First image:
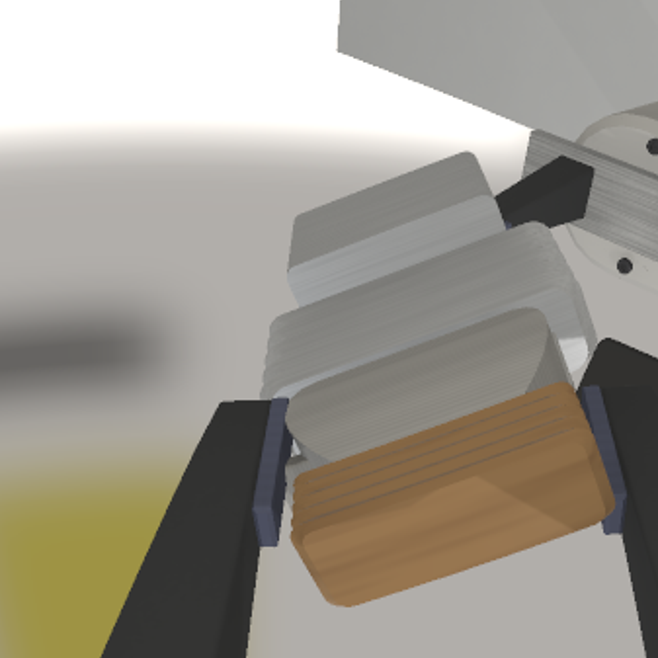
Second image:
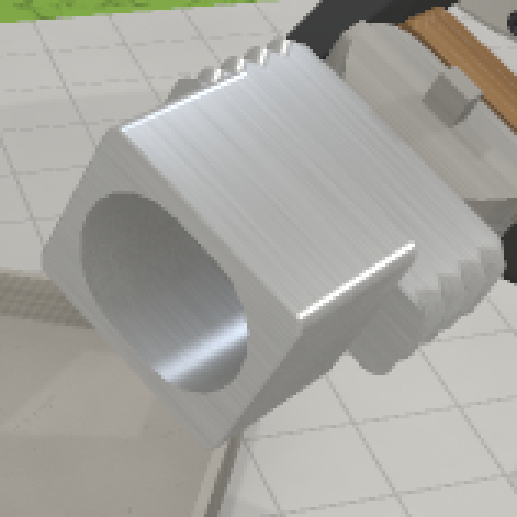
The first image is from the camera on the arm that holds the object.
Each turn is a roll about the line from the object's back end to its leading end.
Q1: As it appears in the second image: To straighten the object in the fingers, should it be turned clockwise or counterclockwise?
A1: counterclockwise
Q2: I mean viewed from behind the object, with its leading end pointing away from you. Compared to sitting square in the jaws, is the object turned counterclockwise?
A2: yes
